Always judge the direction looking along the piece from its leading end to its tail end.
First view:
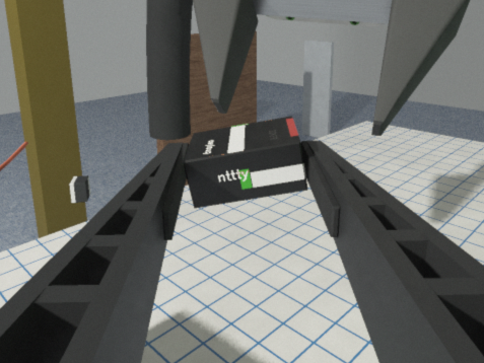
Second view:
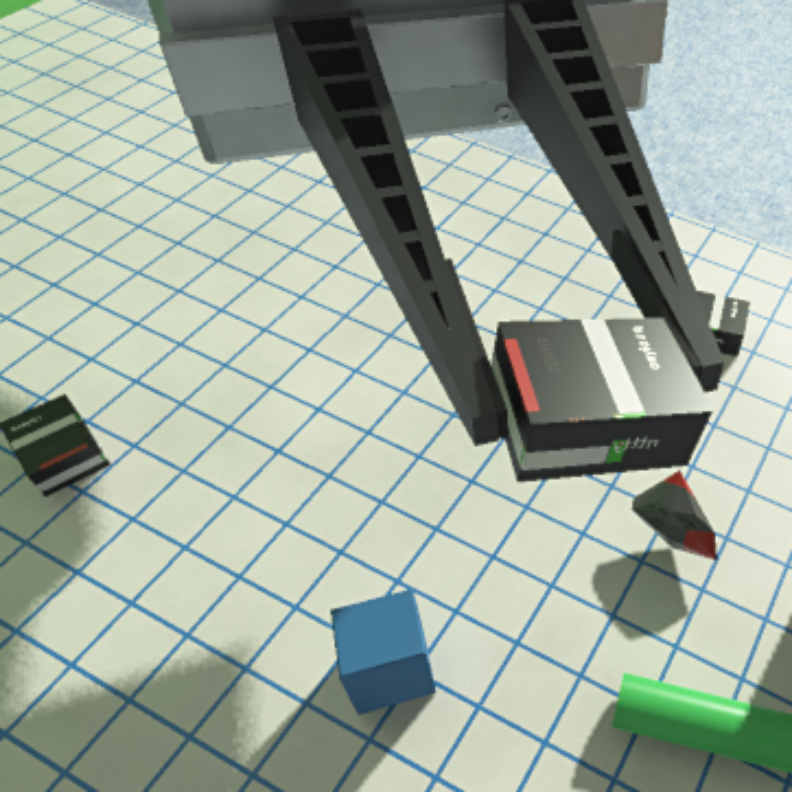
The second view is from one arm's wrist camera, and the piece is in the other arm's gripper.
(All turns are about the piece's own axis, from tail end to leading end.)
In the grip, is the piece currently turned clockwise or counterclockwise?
clockwise
